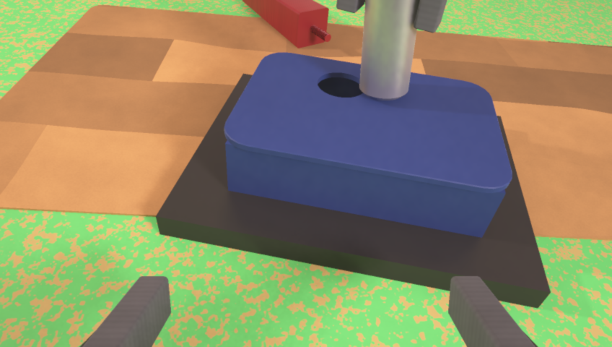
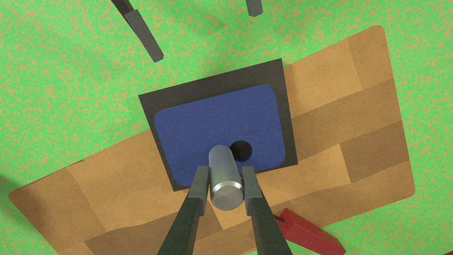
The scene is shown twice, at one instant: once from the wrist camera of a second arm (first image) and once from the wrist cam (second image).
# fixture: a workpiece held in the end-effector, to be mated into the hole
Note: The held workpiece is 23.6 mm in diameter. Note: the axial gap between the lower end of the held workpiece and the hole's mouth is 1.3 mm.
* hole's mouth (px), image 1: (341, 84)
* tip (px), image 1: (383, 91)
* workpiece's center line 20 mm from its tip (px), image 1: (387, 51)
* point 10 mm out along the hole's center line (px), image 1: (344, 66)
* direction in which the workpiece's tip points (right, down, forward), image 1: [0.00, 0.80, 0.61]
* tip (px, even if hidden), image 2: (220, 154)
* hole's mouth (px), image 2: (240, 151)
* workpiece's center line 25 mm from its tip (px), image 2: (222, 167)
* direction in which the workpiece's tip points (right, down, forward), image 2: [-0.11, -0.28, 0.95]
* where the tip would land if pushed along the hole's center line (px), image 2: (220, 154)
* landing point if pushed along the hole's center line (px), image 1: (382, 93)
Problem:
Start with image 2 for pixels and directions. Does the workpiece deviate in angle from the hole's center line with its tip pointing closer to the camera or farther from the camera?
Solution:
closer
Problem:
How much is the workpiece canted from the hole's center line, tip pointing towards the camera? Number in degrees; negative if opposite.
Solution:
2.7
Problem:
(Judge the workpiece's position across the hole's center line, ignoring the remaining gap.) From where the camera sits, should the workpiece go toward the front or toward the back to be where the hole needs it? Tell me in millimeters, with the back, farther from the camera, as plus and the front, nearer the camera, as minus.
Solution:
-2 mm
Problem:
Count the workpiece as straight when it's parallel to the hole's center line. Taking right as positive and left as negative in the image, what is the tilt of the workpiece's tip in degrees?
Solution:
-6.4°
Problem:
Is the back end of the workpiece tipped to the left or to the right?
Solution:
right
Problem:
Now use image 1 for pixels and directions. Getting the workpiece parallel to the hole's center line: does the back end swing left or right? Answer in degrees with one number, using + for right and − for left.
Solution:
5.9
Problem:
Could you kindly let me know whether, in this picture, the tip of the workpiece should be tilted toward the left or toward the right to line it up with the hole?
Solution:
The tip should be tilted toward the left.
